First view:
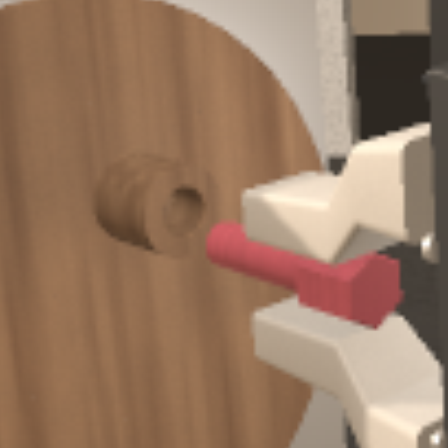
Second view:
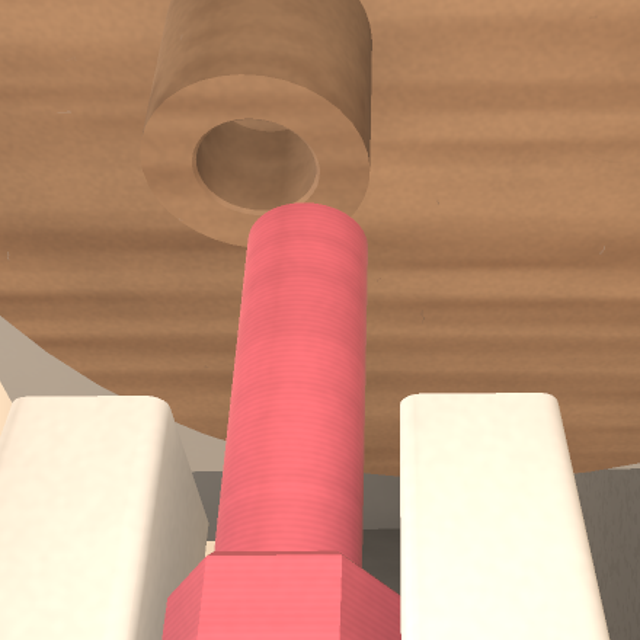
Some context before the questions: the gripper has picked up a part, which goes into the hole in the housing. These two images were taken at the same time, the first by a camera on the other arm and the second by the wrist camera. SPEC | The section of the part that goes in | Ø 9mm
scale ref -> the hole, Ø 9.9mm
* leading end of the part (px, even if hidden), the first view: (221, 242)
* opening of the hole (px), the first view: (184, 211)
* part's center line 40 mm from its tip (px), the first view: (360, 286)
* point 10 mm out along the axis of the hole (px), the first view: (216, 221)
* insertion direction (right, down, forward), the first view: [-0.74, -0.19, 0.65]
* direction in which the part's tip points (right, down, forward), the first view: [-0.74, -0.19, 0.65]
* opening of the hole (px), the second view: (256, 169)
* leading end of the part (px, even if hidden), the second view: (308, 236)
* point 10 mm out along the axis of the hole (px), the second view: (246, 259)
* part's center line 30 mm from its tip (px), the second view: (285, 603)
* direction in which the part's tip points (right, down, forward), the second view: [0.00, -0.82, 0.57]
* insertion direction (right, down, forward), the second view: [0.00, -0.82, 0.57]
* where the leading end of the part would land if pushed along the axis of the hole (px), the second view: (313, 154)
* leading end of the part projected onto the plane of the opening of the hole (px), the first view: (192, 233)
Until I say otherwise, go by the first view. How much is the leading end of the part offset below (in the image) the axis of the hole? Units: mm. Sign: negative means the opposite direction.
+3.6
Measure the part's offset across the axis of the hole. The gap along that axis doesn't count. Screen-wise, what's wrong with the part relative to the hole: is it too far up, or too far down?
It's too far down on the screen.
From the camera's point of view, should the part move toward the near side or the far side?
Toward the near side.
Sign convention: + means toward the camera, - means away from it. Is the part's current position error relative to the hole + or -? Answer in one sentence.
The error is -.
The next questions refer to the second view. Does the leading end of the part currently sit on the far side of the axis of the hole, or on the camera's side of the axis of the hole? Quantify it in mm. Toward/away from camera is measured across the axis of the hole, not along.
camera's side, 2.3 mm
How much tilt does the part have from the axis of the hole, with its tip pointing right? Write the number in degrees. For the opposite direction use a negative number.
0
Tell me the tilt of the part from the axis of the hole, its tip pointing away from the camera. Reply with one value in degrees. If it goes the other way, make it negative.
0
